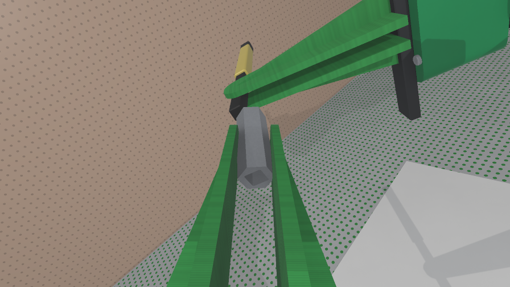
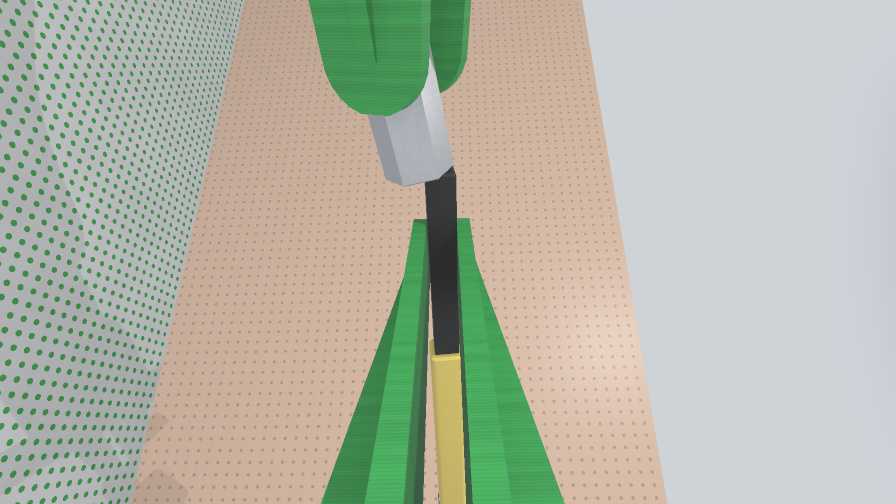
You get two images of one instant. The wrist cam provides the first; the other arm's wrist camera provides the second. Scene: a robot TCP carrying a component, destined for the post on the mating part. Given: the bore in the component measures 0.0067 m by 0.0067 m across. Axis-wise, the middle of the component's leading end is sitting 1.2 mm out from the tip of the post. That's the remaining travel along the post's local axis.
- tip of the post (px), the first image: (237, 113)
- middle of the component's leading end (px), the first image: (251, 117)
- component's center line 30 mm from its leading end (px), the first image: (255, 164)
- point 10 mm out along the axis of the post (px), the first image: (236, 124)
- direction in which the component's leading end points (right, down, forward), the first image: [-0.07, -0.67, 0.74]
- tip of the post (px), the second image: (439, 169)
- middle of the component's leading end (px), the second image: (420, 173)
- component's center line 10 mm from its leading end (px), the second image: (408, 122)
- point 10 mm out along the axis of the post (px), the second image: (437, 121)
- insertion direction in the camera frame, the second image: [0.03, 0.87, 0.50]
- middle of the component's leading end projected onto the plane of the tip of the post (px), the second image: (420, 178)
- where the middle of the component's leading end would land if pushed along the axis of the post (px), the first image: (251, 115)

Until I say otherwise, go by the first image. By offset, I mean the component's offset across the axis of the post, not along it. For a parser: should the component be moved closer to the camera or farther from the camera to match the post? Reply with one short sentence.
It should be moved closer to the camera.

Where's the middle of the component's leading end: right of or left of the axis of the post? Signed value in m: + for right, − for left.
+0.006

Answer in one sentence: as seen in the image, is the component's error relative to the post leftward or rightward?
Its error is rightward.

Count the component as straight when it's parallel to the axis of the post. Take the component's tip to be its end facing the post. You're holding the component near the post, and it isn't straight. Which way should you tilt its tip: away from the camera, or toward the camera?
away

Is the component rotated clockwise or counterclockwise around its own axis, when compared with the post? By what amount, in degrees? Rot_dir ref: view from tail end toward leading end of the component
0°

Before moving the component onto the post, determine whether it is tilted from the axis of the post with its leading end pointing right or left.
left

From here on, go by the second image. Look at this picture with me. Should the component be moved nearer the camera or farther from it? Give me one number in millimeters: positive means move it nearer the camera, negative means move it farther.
-5 mm

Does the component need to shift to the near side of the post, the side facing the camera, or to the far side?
far

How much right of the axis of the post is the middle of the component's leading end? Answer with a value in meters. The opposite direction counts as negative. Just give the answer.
-0.004

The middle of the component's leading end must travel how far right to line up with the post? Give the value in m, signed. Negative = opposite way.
+0.004
